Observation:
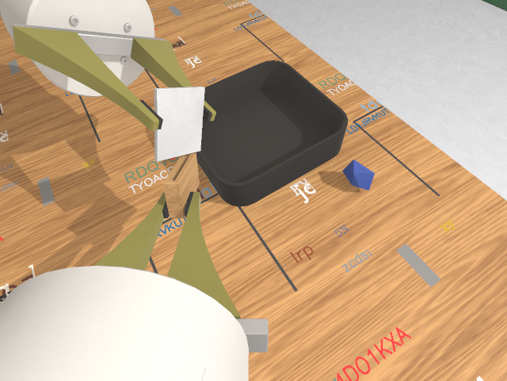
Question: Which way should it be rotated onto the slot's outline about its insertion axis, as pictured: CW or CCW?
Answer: CCW

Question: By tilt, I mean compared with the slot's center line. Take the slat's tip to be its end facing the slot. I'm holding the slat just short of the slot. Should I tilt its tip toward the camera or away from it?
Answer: Away from the camera.

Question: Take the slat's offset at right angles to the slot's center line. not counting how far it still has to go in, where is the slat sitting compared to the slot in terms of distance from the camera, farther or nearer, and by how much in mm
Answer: farther, 7.2 mm

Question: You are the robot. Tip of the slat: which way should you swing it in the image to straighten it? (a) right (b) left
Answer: a
